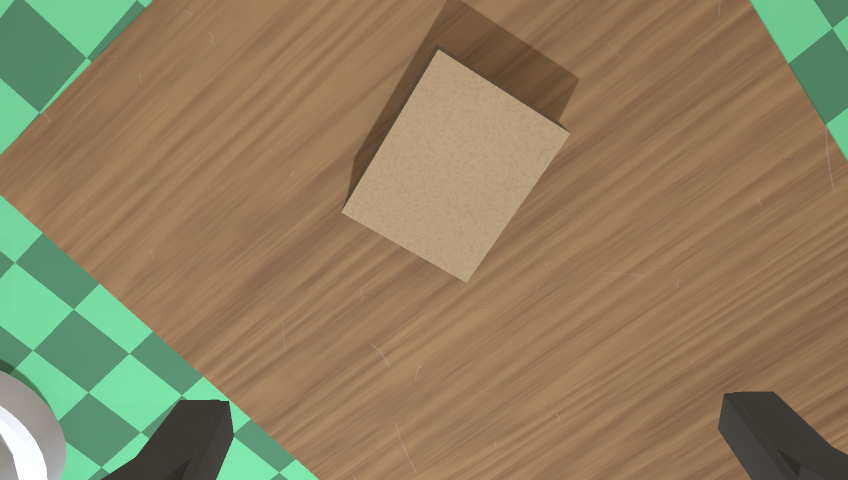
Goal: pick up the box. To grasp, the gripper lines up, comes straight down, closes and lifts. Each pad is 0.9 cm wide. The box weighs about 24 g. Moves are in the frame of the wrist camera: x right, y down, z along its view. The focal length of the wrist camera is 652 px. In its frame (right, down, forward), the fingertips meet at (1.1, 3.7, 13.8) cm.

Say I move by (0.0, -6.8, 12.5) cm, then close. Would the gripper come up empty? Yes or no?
No

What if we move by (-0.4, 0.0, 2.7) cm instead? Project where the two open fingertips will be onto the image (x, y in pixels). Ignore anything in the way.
(248, 387) and (656, 381)

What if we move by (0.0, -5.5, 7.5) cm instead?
(300, 187) and (615, 182)
